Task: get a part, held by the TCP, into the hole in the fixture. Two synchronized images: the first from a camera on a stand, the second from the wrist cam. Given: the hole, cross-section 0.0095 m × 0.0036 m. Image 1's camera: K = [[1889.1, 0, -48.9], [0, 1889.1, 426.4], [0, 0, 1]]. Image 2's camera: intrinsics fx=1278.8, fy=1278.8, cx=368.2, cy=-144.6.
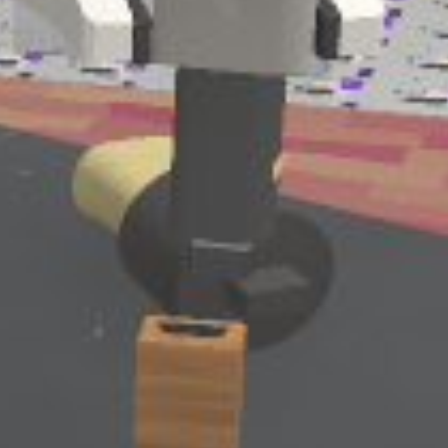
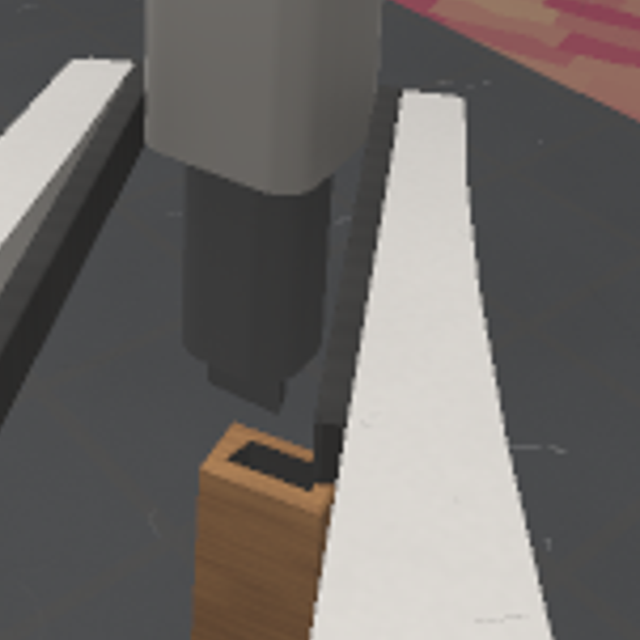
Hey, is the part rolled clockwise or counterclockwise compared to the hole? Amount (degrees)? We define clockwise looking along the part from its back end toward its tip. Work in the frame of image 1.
Clockwise, 7°

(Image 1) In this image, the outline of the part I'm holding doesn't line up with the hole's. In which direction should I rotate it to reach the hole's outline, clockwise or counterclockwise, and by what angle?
Counterclockwise, 7°.

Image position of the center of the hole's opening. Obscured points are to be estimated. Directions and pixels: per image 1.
(191, 329)

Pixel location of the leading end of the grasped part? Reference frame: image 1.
(219, 274)

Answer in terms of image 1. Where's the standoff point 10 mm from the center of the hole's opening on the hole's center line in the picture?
(195, 257)

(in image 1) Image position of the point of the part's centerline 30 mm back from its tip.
(233, 39)

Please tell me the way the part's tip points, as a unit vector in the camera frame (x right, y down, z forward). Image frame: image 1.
[0.01, 0.89, 0.46]

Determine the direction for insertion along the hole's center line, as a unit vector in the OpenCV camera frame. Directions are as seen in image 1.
[0.02, 0.88, 0.48]

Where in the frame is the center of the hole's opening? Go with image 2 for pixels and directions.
(275, 463)

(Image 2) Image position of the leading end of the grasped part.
(250, 390)

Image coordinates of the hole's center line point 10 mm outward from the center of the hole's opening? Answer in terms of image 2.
(281, 379)

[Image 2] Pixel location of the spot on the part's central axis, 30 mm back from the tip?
(261, 118)

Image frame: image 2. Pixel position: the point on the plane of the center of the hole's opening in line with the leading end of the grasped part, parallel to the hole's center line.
(246, 456)

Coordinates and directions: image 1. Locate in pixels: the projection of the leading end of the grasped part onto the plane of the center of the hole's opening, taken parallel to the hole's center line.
(215, 330)
